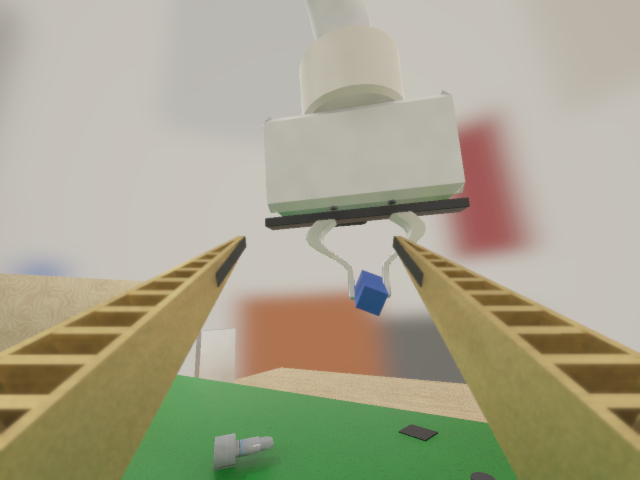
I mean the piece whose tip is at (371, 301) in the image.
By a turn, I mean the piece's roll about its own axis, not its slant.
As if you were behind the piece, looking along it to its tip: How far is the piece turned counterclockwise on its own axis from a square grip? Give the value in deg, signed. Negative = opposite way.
+25.8
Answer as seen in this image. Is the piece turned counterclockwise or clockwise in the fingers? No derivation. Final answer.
clockwise
